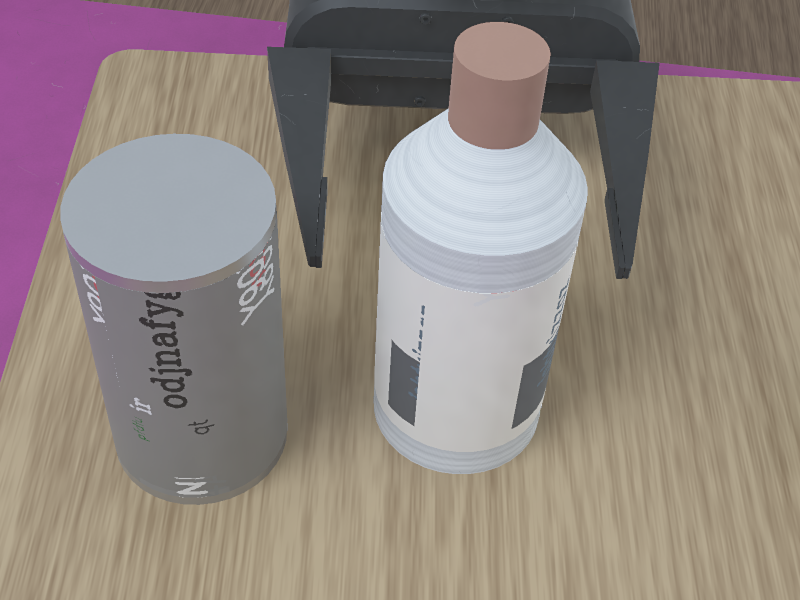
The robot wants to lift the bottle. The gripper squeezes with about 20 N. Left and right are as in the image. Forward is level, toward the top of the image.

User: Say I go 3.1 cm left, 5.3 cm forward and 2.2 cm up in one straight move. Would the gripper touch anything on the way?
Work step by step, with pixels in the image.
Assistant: Path of the gripper's tip: (470, 267) to (386, 122)
Height above the table: 7.0 cm to 9.2 cm
Nothing is in the way.
Answer: No
